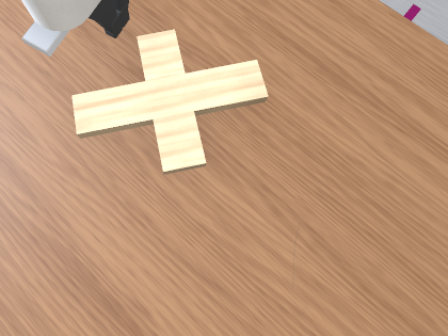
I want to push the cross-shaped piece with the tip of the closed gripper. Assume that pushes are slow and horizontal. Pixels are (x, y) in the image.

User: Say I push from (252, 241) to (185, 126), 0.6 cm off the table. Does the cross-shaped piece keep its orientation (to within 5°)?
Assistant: Yes
